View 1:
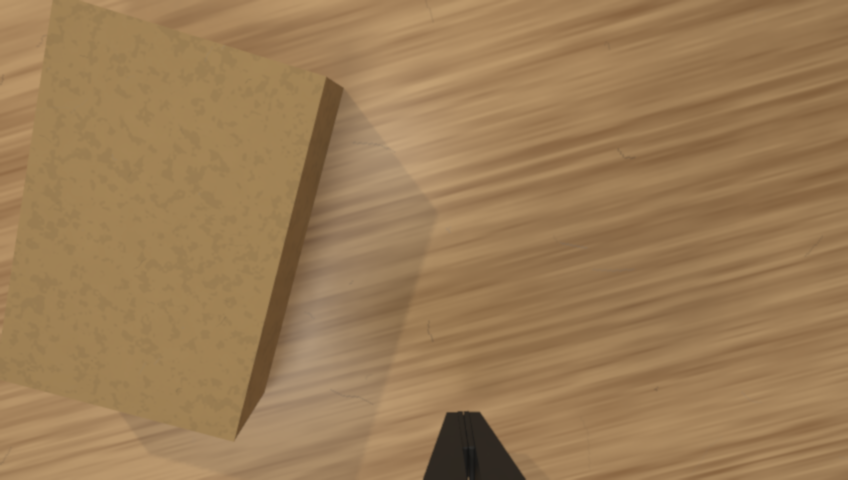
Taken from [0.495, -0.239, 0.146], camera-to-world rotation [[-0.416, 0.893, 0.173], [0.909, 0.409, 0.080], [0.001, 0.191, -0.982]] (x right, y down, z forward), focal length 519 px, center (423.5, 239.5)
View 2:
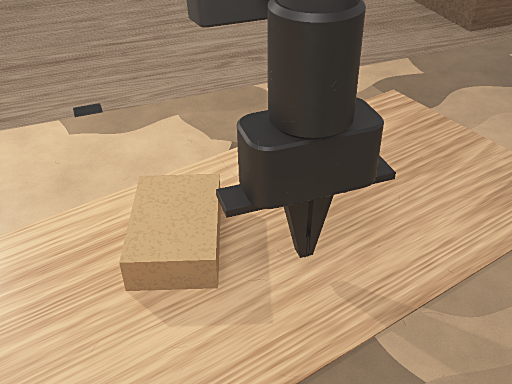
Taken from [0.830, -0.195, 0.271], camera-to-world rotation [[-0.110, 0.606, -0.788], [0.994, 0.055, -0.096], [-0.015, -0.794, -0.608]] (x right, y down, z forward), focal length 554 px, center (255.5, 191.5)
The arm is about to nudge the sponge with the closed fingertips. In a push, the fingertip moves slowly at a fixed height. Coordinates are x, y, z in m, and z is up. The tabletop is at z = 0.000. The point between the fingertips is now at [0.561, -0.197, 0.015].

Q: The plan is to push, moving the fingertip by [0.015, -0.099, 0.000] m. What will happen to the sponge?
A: It slides, and turns clockwise by about 40° (seen from above).

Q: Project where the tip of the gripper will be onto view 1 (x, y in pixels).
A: [102, 330]

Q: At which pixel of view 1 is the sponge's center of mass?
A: [177, 226]

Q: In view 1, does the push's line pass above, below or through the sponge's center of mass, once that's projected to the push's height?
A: Below it
